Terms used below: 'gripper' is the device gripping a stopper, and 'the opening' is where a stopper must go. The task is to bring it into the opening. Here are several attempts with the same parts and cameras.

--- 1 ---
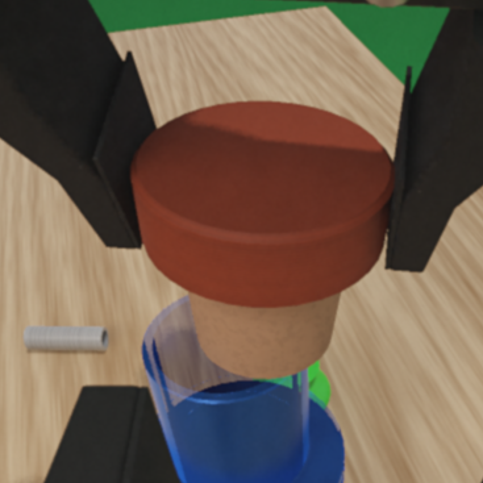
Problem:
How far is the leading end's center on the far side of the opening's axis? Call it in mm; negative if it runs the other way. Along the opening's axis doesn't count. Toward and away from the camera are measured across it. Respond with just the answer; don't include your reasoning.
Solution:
-2

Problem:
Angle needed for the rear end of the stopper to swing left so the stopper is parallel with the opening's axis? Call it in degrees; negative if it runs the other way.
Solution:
3.2

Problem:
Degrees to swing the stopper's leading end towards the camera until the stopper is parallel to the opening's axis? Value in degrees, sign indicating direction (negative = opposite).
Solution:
1.1

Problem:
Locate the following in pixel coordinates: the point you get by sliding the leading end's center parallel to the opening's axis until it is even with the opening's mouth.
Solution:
(266, 340)

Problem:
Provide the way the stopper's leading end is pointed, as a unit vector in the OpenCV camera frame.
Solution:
[-0.04, 0.67, 0.74]

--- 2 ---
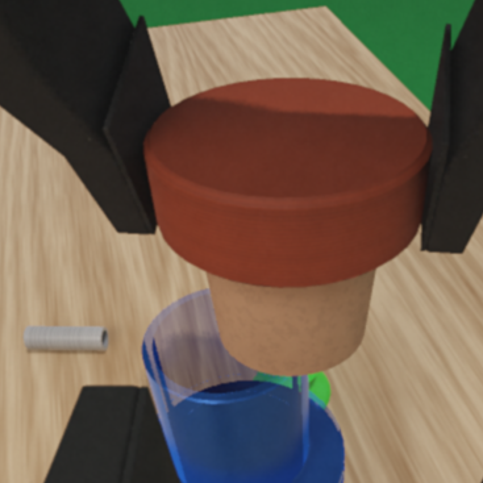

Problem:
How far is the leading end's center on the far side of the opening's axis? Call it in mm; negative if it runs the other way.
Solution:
-9

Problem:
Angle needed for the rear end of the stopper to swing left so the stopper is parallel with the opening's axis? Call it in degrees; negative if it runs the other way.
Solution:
0.9

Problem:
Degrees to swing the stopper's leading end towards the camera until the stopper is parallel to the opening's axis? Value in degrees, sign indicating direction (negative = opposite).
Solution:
-2.6

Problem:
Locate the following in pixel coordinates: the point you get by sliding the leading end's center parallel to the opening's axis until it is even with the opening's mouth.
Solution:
(293, 362)

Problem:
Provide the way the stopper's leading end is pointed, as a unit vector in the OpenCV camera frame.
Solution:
[0.01, 0.71, 0.70]

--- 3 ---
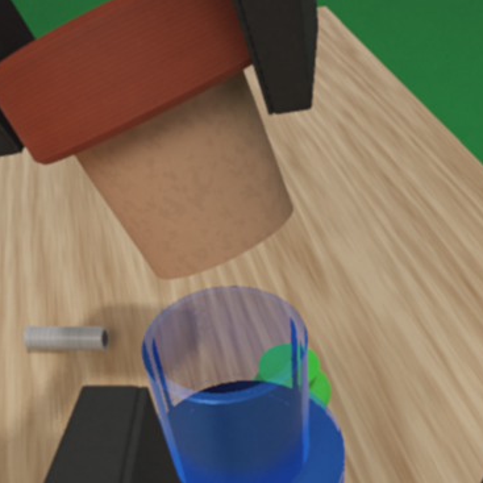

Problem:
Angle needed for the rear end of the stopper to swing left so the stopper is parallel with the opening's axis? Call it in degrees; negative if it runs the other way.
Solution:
-19.2

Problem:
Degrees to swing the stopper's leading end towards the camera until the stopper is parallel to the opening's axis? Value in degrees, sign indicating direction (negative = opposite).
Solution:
-19.9

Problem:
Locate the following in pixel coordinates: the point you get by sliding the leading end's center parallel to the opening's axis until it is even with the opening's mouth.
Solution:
(236, 337)

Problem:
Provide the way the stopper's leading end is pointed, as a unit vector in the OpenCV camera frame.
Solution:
[0.39, 0.79, 0.47]

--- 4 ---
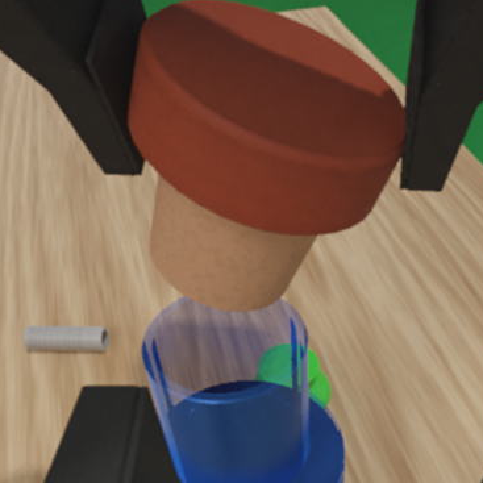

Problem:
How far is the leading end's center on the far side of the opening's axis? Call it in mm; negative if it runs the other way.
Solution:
3

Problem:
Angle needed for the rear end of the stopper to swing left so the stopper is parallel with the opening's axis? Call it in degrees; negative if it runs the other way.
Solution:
20.0

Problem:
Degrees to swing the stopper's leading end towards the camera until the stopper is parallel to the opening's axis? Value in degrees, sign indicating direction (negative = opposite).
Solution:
6.6

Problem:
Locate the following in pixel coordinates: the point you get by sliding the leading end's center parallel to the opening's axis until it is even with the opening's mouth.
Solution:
(231, 326)

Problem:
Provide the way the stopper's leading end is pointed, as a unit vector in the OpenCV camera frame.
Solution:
[-0.34, 0.60, 0.72]

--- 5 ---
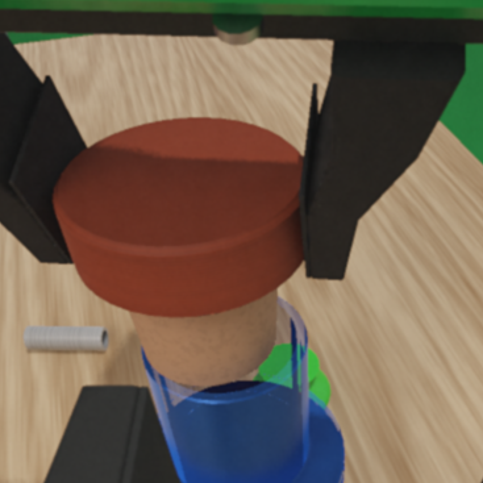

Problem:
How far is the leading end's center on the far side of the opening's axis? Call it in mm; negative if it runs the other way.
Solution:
1

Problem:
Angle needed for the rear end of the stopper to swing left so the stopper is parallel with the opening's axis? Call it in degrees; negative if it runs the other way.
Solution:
0.0

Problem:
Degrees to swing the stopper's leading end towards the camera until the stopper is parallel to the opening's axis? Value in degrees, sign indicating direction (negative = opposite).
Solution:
0.0

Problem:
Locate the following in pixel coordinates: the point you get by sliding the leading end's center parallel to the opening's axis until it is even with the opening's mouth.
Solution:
(210, 337)

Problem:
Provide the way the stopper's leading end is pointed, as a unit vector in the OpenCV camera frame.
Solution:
[0.02, 0.68, 0.74]

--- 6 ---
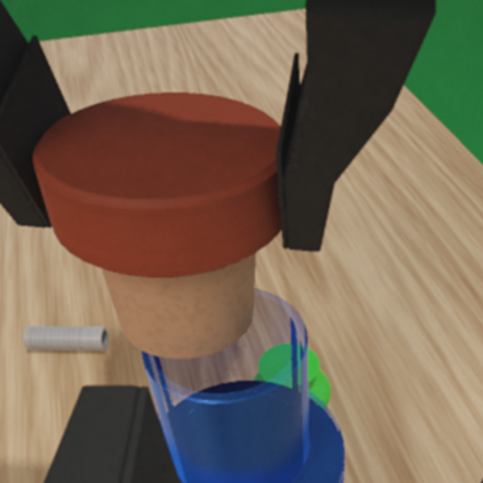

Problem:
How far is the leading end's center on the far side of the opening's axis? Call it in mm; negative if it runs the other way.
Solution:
5

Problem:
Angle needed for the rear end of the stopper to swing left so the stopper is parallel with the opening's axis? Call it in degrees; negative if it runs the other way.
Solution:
2.8

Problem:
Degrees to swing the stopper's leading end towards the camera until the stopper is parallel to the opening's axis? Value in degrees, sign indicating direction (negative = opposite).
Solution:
-2.3

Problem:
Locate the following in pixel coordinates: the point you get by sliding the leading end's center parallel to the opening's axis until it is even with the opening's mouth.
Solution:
(190, 326)

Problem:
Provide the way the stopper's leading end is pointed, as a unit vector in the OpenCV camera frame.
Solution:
[-0.02, 0.71, 0.70]

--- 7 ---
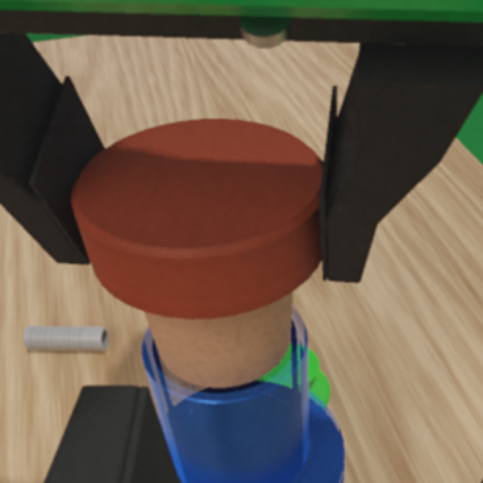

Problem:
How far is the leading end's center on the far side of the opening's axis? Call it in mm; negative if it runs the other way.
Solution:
0

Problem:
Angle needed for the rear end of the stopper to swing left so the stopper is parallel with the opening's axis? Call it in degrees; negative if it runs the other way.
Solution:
0.0

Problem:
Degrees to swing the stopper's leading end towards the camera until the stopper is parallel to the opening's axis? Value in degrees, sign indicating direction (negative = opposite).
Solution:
0.0

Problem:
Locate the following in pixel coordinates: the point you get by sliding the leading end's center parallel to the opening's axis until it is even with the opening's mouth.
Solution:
(224, 338)

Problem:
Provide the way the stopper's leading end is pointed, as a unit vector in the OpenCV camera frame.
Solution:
[0.02, 0.68, 0.74]

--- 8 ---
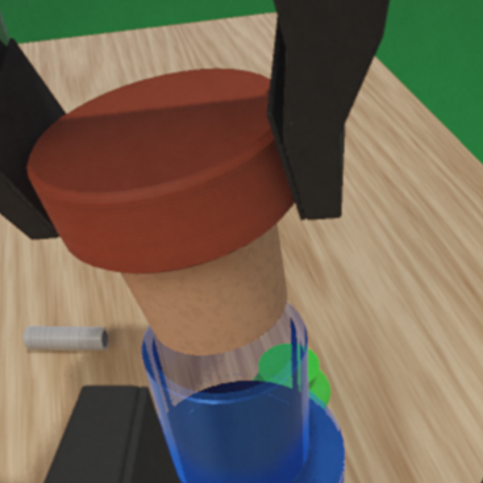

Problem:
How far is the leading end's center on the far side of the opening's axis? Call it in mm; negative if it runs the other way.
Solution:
0

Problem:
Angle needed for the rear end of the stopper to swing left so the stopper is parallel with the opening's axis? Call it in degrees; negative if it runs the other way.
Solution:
-8.1

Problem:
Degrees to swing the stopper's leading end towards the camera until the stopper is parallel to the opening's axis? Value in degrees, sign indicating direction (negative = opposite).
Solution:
-2.8

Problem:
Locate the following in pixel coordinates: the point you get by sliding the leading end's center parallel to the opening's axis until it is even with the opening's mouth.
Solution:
(224, 338)

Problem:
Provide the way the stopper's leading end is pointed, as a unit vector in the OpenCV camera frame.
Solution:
[0.16, 0.68, 0.71]
